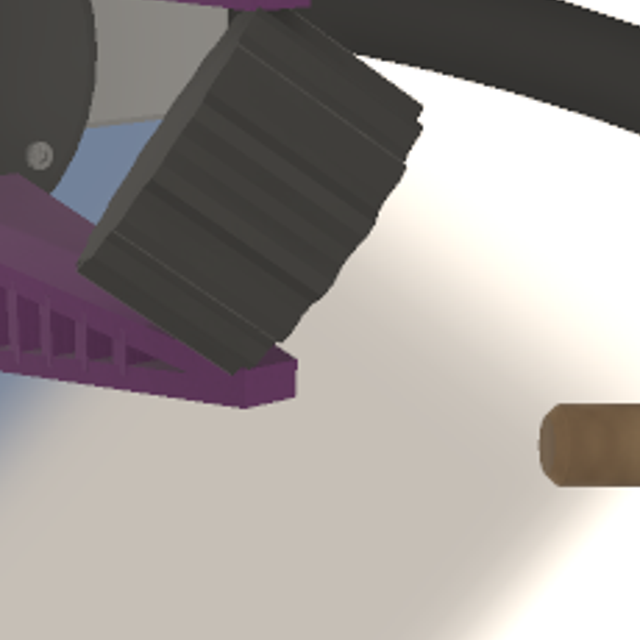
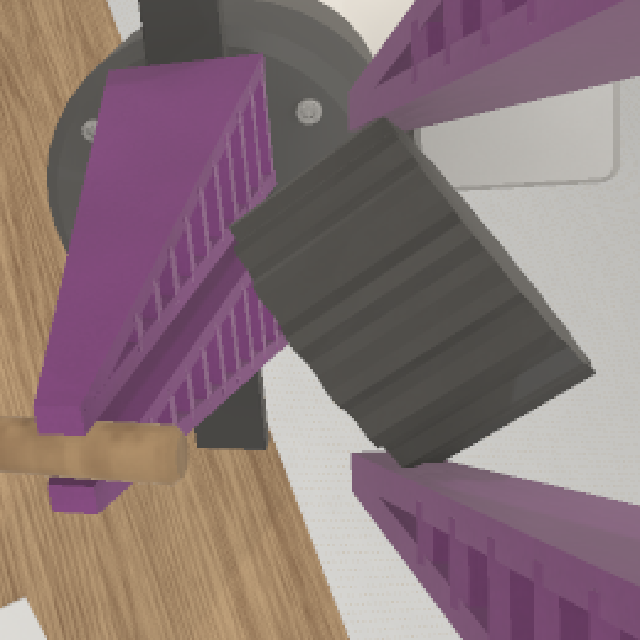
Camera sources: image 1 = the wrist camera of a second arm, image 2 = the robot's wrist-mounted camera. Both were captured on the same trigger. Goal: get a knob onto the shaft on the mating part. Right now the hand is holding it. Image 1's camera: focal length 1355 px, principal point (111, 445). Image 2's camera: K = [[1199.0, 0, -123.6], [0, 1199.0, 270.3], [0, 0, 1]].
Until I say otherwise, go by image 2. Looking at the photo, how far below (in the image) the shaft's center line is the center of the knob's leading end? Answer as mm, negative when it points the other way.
-15
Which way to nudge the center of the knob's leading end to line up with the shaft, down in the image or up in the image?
down
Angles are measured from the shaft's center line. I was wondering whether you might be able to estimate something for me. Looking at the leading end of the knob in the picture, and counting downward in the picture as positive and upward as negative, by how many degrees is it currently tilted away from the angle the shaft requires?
+35°
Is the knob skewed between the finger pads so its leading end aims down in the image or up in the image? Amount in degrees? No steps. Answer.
35° down
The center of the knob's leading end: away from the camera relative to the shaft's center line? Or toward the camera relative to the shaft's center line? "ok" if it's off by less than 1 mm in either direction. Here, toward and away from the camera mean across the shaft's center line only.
toward
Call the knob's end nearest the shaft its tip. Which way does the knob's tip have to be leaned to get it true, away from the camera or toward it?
Toward
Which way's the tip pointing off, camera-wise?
Away from the camera.
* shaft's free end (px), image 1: (546, 445)
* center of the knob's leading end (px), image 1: (319, 240)
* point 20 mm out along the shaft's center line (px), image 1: (342, 445)
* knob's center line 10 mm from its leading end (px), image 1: (243, 186)
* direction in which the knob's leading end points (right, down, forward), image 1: [0.83, 0.53, 0.16]
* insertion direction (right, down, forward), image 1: [1.00, 0.00, -0.05]
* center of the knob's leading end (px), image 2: (326, 342)
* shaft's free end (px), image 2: (182, 455)
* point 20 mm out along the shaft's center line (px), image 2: (340, 466)
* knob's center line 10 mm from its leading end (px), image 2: (404, 291)
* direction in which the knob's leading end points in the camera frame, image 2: [-0.70, 0.58, 0.42]
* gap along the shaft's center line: 21 mm
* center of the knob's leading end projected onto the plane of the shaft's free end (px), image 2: (142, 339)
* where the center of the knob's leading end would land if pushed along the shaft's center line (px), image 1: (523, 238)
